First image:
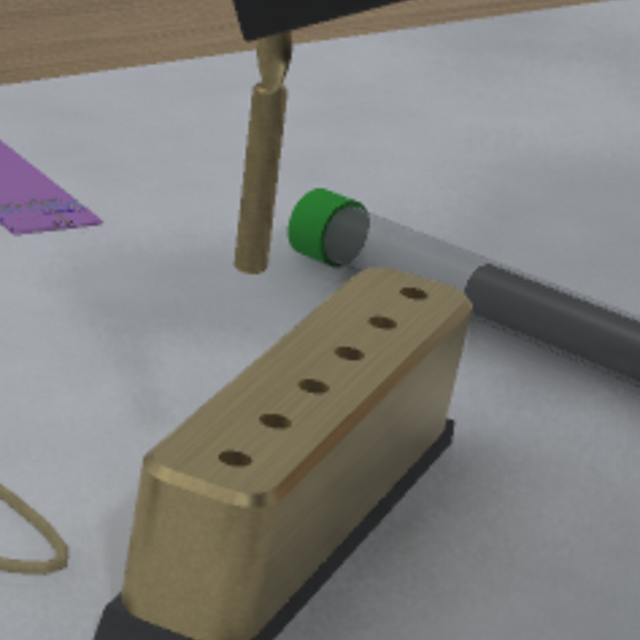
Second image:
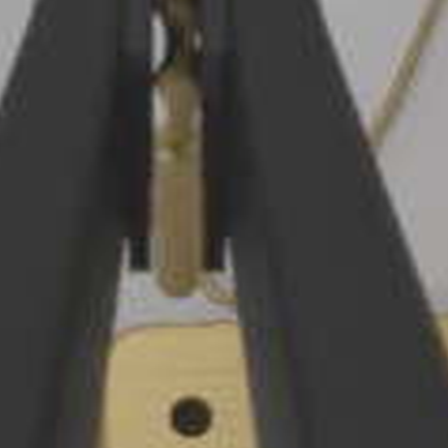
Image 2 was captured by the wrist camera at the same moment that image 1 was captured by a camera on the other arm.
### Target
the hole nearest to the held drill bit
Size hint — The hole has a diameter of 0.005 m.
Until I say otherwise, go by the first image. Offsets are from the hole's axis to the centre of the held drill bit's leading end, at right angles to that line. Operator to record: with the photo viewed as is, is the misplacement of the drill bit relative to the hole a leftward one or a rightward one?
Leftward
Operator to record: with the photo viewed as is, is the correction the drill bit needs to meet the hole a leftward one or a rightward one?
Rightward
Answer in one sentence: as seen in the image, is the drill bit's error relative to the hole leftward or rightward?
Its error is leftward.
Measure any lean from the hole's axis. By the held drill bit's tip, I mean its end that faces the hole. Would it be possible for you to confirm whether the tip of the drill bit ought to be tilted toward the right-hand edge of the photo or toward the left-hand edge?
It ought to be tilted toward the left-hand edge.
